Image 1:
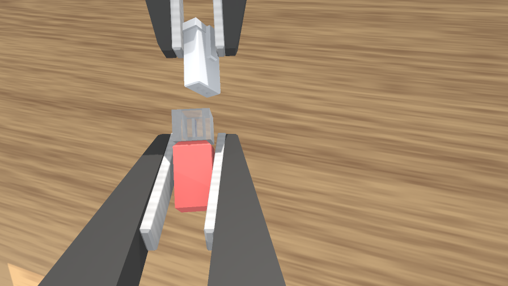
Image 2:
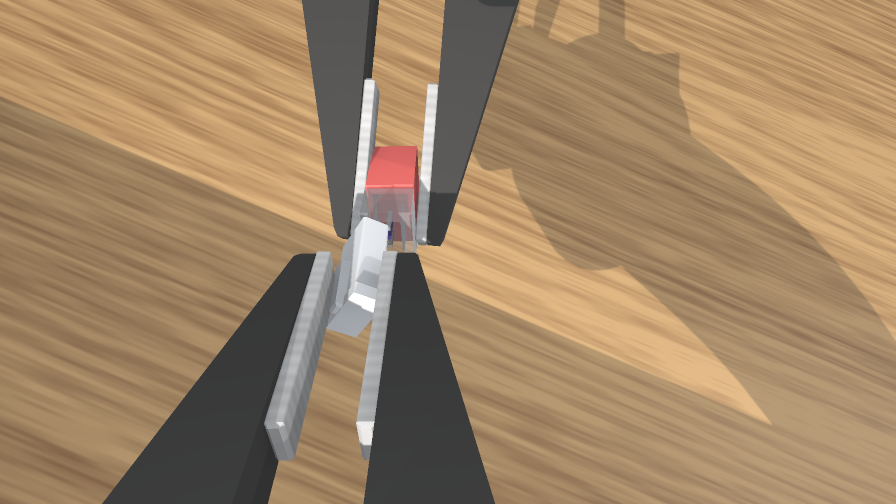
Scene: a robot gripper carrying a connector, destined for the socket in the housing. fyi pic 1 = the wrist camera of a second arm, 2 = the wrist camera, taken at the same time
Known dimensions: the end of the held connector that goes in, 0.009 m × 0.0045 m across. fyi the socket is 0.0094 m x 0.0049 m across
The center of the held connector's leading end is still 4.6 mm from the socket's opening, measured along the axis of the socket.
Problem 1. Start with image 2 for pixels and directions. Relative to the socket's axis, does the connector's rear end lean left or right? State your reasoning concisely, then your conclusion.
Tip at (365, 236)
10 mm back along its center line: (359, 283)
If it were straight, that would be at (358, 276)
The difference has a component of 2.1 px right
At about 6.56 px/mm, that's 2.1 / 6.56 = 0.3 mm
Its rear end leans asin(0.3 / 10) = 2° that way, so its tip points left
=> Right
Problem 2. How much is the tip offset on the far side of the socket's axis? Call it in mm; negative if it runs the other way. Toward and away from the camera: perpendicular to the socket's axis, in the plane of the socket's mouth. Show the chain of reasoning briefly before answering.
Image 2: tip at (365, 236), socket at (388, 242)
Image 1: tip at (203, 90), socket at (194, 114)
Let g be the gap along the axis, d the offset away from image 2's camera, and s the offset to the right in image 2
s ≈ -4.1 mm
In image 2 it looks -0.6 mm out along the axis: 0.64 g + 0.77 d + 0.02 s = -0.6
In image 1 it looks 5.6 mm out along the axis: 0.98 g - 0.18 d - 0.06 s = 5.6
Solving: g = 4.6 mm, d = -4.5 mm
=> -4.5
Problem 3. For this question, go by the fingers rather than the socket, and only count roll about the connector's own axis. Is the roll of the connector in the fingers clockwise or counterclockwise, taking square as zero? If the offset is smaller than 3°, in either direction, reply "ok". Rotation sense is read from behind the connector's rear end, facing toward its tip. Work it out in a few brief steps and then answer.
Across its tip, its midline runs from (353, 231) to (377, 240)
Square in the fingers, that would run from (352, 236) to (379, 235)
So it's rolled about 32° clockwise
=> Clockwise
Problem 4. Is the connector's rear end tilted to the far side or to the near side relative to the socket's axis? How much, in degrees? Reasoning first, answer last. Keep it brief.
If it were straight, the connector would be seen about 39° from end-on
It's seen about 48° from end-on
Its rear end leans 48 - 39 = 9° to the far side, so its tip points to the near side
=> 9° to the far side
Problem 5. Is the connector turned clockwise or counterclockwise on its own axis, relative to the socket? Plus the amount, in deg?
32° clockwise
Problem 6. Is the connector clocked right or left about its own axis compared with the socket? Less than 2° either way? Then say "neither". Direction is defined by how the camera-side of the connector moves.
Right
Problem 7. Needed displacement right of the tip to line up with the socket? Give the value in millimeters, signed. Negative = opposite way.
4.1
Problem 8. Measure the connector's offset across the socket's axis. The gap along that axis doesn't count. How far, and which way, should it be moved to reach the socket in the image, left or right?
4.1 mm right
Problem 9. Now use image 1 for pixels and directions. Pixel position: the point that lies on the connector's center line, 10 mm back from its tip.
(201, 53)
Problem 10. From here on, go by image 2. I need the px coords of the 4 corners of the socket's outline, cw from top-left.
(372, 222), (400, 221), (403, 262), (377, 262)
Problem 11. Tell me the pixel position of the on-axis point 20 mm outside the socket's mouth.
(377, 326)
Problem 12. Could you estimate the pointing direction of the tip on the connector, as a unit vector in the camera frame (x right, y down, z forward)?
[0.00, -0.75, 0.66]
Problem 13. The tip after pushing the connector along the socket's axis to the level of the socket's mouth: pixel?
(368, 219)
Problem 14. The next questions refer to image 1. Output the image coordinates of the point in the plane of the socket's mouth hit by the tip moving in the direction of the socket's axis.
(203, 109)
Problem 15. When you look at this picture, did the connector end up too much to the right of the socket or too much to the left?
right
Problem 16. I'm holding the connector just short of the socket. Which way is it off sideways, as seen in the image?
Right.
